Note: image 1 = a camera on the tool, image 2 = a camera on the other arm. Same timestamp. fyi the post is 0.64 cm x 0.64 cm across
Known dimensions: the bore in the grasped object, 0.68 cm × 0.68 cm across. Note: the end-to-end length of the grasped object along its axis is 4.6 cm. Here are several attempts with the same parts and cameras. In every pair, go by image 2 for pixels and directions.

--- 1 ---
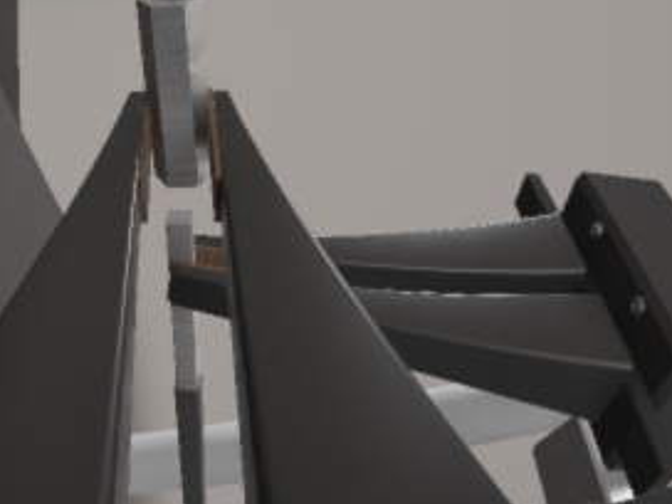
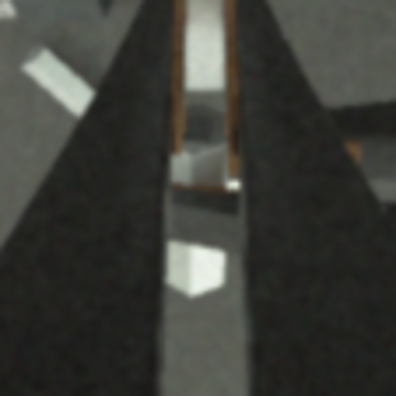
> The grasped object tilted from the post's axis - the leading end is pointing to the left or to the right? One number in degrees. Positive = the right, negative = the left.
+1

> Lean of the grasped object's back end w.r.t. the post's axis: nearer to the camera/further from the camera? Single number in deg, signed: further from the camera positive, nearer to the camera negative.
+2
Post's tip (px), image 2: [204, 76]

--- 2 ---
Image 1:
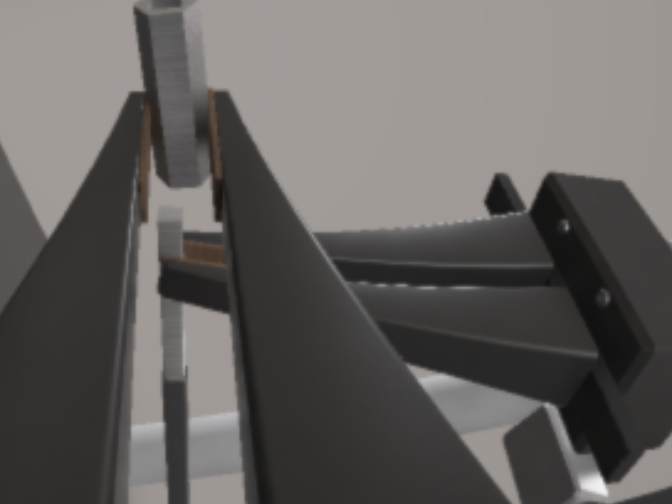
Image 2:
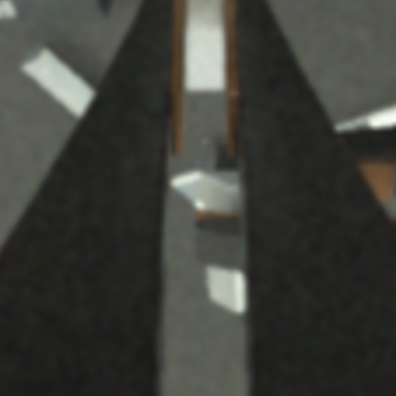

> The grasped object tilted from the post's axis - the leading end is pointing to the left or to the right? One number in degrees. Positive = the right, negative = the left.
-3

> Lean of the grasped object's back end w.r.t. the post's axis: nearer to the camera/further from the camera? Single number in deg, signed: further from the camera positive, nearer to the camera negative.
+5
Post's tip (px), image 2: [204, 76]

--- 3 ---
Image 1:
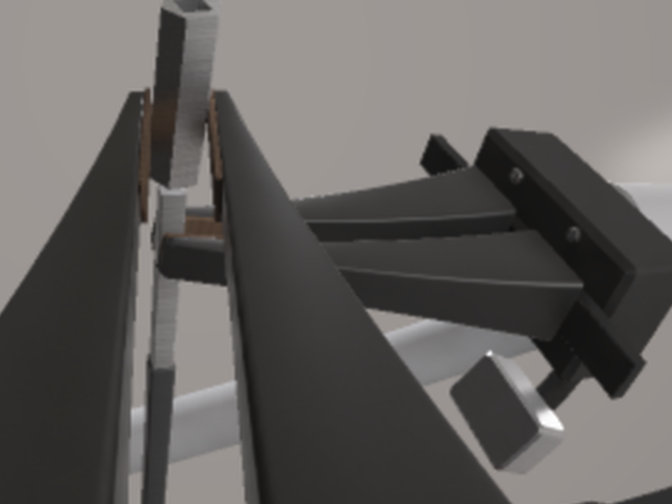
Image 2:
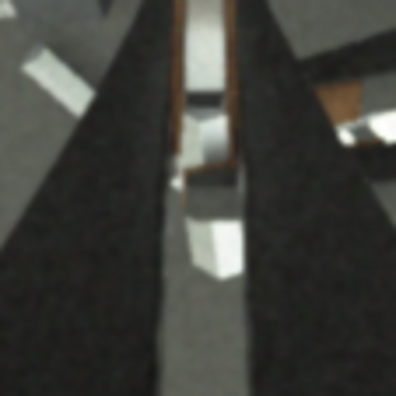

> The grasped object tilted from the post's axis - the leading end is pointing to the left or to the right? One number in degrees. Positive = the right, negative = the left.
-5

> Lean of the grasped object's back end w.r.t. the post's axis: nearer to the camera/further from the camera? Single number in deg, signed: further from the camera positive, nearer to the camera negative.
-1
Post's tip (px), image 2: [204, 76]

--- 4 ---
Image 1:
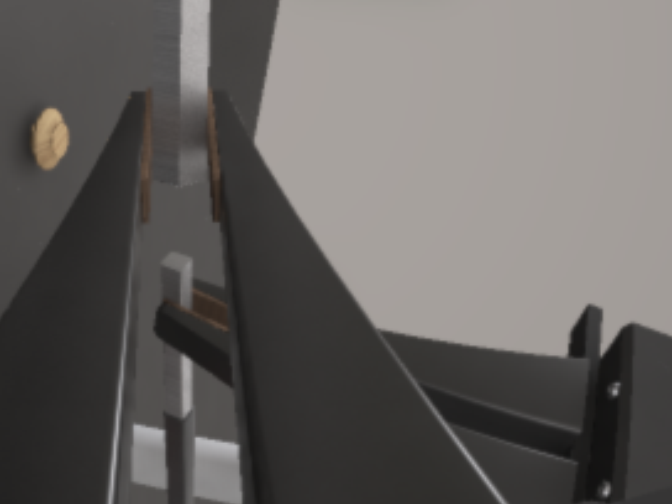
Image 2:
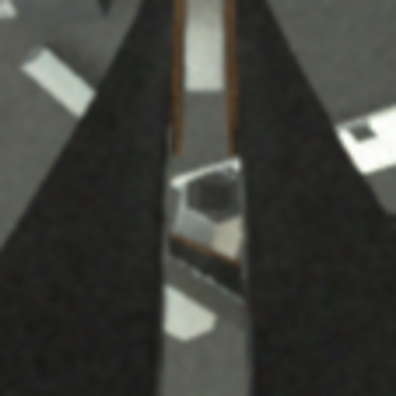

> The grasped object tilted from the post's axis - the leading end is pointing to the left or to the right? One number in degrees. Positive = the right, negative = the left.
+9

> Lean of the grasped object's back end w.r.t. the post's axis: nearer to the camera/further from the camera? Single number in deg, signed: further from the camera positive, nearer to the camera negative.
+4
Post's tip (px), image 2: [204, 76]

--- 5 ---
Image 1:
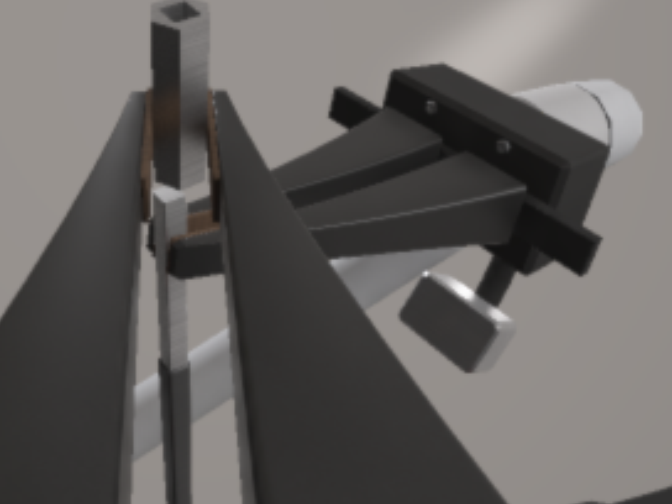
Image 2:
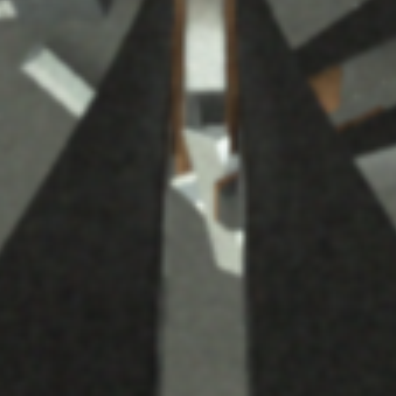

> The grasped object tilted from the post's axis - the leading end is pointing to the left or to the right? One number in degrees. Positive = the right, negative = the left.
-8

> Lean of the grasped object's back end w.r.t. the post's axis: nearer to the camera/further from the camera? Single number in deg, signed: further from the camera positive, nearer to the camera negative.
+4
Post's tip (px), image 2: [204, 76]

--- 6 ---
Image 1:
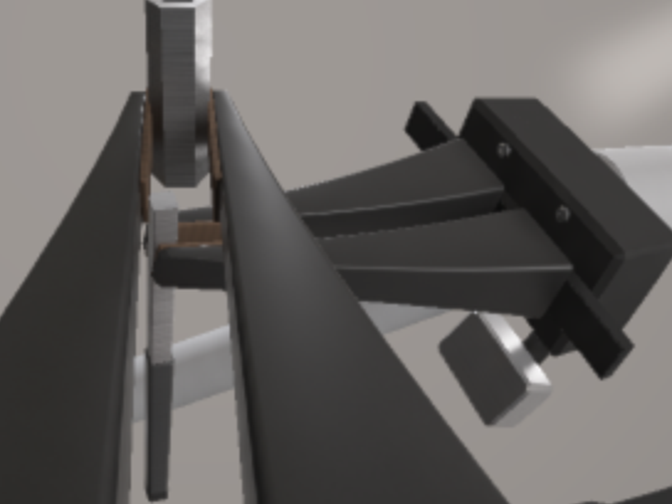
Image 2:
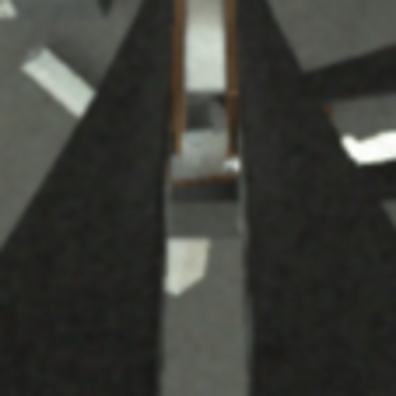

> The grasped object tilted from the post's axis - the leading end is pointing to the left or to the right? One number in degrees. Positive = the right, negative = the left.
+6

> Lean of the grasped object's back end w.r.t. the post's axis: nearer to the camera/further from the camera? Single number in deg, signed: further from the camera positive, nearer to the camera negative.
+1
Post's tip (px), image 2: [204, 76]
